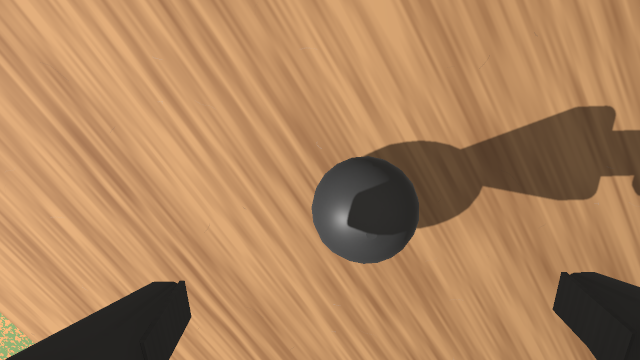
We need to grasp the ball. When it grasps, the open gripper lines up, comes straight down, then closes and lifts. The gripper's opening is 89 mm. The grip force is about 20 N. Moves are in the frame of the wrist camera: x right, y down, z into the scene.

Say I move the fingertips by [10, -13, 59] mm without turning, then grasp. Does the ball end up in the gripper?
Yes.
